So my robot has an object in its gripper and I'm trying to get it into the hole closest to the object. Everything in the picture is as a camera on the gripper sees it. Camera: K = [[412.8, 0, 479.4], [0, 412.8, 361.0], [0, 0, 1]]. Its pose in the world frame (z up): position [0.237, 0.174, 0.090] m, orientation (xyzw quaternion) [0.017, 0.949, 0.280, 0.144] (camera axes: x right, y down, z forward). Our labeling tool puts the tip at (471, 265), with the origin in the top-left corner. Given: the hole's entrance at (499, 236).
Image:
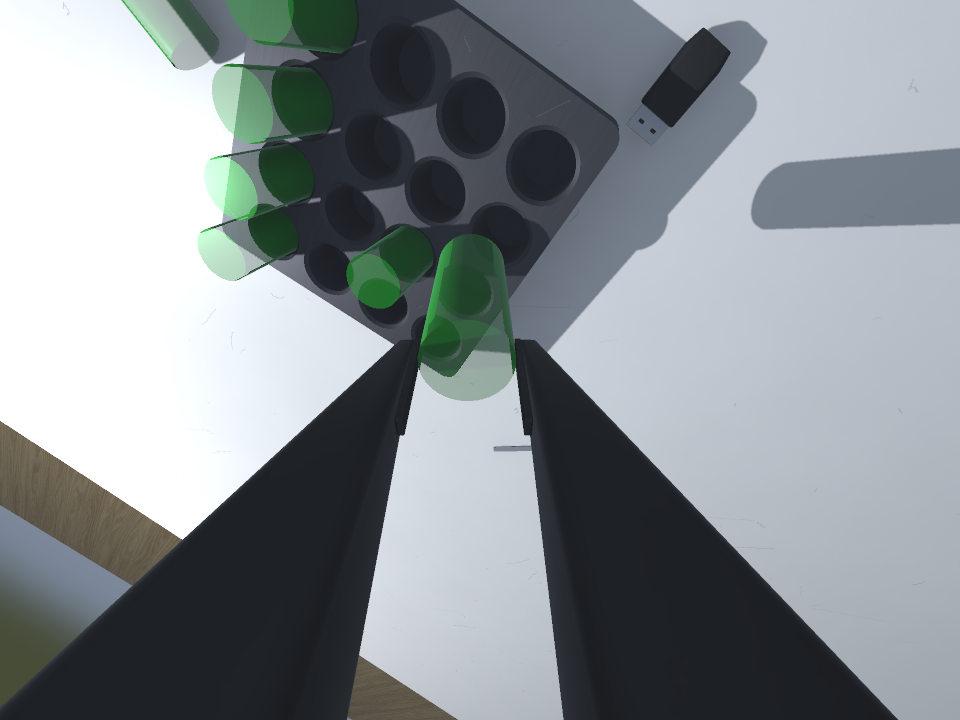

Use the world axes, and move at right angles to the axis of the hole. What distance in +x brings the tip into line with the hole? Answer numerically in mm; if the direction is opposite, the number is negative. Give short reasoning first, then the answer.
Move right ≈ 2.1 mm, along [-0.99, 0.12, 0.00]
Move down in the image ≈ 0.1 mm, along [0.12, 0.99, 0.00]
x: 2.1 × -0.99 + 0.1 × 0.12 = -2.1 mm
=> -2.1

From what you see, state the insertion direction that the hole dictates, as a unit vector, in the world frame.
[0.00, 0.00, -1.00]

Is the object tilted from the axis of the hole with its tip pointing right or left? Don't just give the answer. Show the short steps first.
Tip at (471, 265)
50 mm back along its center line: (468, 333)
If it were straight, that would be at (421, 328)
The difference has a component of 45.4 px right
At about 3.45 px/mm, that's 45.4 / 3.45 = 13.2 mm
Its tail end leans asin(13.2 / 50) = 15° that way, so its tip points left
=> left

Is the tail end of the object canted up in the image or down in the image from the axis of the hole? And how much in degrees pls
down, 1°

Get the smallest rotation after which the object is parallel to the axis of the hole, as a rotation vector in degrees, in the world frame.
[3, 15, 0]

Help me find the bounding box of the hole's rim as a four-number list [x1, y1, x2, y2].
[471, 206, 528, 265]

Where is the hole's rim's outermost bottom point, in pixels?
(498, 265)

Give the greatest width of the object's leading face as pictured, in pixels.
58 px

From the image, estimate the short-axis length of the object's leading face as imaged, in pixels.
55 px

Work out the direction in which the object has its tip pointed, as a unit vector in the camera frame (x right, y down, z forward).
[0.00, -0.57, 0.82]

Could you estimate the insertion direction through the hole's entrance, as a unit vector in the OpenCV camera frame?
[0.26, -0.54, 0.80]

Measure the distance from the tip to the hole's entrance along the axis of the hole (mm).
37.2 mm

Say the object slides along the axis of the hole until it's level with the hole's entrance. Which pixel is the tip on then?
(494, 236)
